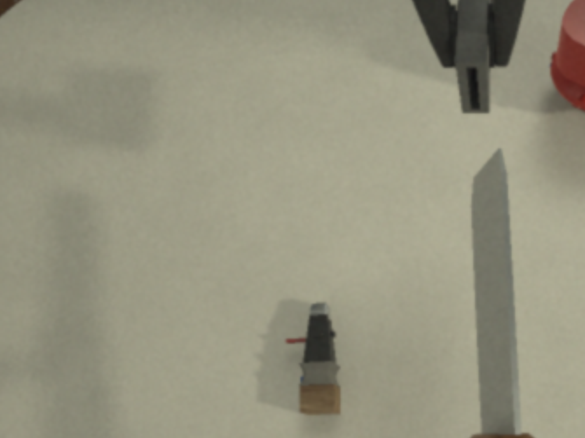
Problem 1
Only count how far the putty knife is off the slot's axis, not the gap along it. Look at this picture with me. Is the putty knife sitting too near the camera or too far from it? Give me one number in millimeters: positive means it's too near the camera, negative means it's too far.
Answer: +9.5 mm

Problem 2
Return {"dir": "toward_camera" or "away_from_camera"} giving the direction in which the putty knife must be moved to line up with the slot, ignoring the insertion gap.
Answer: {"dir": "away_from_camera"}

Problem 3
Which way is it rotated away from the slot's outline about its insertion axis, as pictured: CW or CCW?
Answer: CW

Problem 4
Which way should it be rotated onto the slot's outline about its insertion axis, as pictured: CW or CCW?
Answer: CCW

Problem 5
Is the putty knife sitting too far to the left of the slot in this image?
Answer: No

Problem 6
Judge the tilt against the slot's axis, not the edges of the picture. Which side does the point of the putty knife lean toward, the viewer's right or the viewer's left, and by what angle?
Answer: The viewer's left, 3°

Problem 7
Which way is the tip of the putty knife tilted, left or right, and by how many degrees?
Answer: Left, 3 degrees

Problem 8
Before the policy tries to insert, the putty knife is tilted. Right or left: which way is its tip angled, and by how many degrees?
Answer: Left, 3 degrees
